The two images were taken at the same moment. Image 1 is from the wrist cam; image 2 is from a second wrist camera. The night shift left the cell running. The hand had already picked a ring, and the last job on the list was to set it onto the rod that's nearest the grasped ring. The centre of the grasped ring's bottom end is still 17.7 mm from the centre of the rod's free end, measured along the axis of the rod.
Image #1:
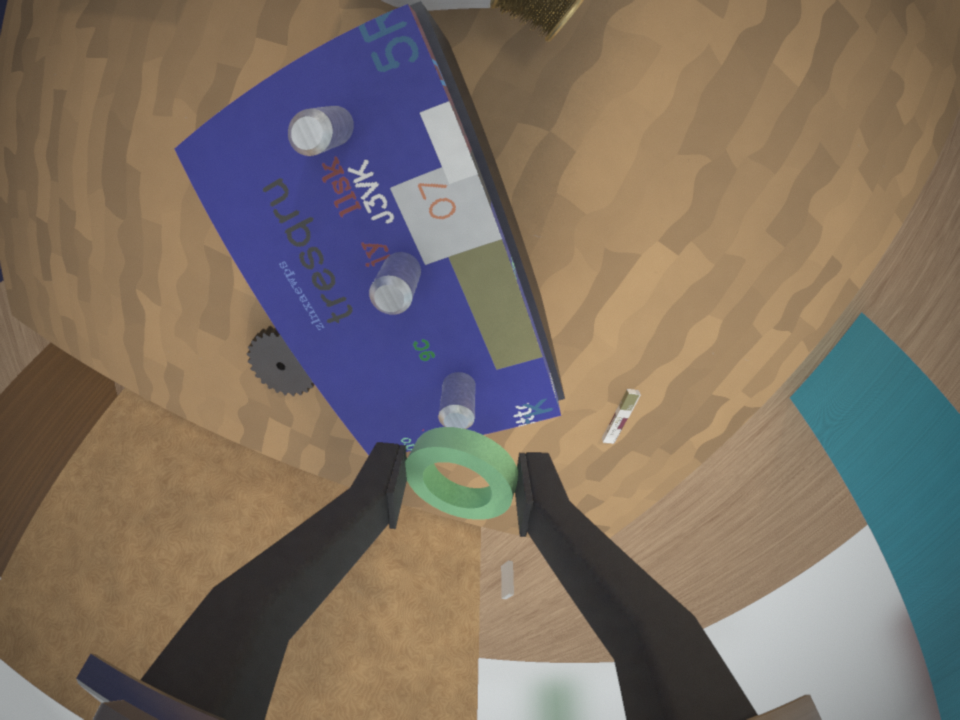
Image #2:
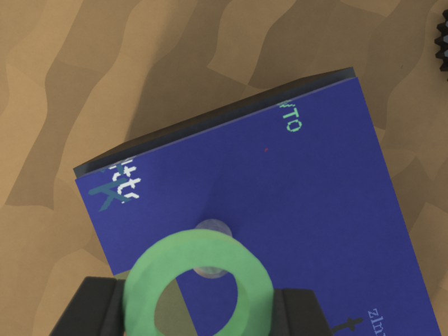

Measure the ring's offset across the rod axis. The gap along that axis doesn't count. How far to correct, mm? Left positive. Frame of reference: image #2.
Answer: -3.3 mm
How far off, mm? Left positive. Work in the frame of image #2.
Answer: 3.3 mm
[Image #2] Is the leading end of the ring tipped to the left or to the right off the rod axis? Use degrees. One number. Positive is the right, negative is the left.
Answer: -15
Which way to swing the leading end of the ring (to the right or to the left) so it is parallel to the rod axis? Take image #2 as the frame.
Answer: Right
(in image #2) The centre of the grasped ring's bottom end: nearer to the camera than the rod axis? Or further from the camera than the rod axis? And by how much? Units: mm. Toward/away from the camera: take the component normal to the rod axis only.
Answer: Further, 2.3 mm
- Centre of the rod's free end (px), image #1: (456, 421)
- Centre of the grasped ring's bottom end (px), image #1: (465, 466)
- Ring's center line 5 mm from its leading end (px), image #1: (459, 481)
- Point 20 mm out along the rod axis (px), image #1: (451, 478)
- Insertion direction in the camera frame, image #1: [0.02, -0.59, 0.81]
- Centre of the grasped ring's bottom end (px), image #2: (194, 298)
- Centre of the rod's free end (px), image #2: (212, 258)
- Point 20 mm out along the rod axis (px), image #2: (212, 292)
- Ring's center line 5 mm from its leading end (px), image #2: (200, 309)
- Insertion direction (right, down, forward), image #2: [-0.02, -0.12, 0.99]
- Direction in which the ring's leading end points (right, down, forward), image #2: [-0.28, -0.14, 0.95]
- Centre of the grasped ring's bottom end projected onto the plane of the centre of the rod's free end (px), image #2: (196, 268)
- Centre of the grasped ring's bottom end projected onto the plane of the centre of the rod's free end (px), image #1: (467, 416)
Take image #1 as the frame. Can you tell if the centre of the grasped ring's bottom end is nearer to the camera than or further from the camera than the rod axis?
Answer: Nearer
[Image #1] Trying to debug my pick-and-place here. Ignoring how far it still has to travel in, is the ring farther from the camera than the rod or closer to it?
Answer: Closer
